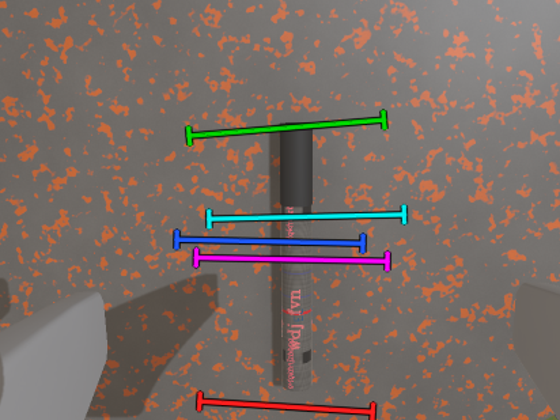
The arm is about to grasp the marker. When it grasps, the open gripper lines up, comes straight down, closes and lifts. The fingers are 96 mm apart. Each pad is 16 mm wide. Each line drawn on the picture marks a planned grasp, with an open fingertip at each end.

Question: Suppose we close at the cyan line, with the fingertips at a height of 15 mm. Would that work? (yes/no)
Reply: no
